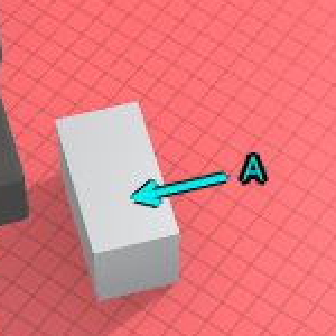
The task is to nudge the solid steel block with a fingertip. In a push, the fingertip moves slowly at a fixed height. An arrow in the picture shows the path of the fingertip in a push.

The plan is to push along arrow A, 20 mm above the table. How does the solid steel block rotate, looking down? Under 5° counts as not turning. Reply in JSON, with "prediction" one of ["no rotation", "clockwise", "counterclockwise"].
{"prediction": "no rotation"}
